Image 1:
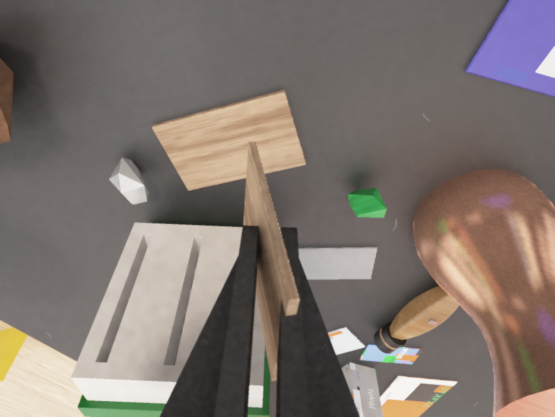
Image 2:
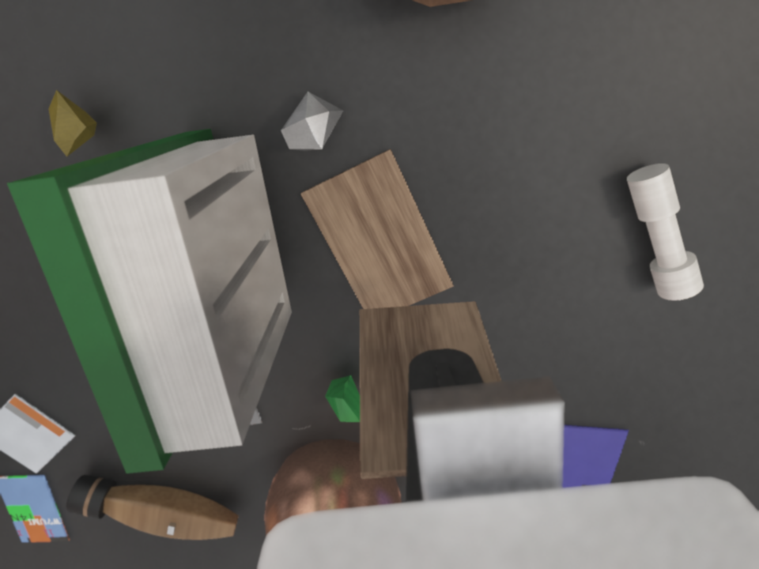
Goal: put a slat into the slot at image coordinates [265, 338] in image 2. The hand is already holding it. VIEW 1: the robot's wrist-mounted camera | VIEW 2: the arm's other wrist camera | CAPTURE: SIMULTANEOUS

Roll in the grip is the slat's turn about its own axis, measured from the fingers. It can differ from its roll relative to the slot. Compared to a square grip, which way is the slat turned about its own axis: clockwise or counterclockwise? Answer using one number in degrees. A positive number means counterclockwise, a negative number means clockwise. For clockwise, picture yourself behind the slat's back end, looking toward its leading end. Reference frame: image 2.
12
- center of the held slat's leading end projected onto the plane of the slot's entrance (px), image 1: (257, 334)
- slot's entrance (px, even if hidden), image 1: (244, 293)
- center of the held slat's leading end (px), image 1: (258, 289)
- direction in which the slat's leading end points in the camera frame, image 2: [-1.00, 0.07, 0.00]

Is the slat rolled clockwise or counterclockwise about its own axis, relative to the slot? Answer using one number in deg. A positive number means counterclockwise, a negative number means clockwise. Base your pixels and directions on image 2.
12

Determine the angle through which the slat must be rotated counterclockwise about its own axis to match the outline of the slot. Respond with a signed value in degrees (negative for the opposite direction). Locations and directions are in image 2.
-12

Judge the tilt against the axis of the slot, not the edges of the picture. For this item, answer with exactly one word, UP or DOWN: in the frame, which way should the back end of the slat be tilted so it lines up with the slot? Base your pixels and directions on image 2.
UP

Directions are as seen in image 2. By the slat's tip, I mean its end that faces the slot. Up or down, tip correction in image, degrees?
Down 2°

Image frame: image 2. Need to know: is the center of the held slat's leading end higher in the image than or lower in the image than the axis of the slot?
lower
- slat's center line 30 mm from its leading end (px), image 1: (265, 226)
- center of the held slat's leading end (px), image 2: (360, 379)
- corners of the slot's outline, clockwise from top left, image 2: (282, 292), (284, 302), (241, 406), (237, 392)

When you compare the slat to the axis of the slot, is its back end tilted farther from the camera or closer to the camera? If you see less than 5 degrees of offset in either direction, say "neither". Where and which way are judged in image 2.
neither

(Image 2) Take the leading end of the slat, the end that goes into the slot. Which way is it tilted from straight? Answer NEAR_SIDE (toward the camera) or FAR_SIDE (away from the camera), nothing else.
NEAR_SIDE

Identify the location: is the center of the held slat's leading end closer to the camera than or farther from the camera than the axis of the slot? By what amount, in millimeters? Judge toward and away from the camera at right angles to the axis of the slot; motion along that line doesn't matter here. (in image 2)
closer, 12.3 mm

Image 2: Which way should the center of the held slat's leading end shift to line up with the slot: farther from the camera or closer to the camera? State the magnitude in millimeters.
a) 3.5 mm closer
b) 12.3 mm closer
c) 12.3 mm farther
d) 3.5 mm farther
c
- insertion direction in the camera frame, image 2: [-0.99, 0.11, 0.05]
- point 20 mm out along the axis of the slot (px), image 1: (243, 264)
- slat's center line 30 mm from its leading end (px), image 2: (466, 372)
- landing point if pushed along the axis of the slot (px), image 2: (257, 390)
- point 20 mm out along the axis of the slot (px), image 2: (328, 331)
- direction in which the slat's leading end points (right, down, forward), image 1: [-0.09, 0.75, 0.66]
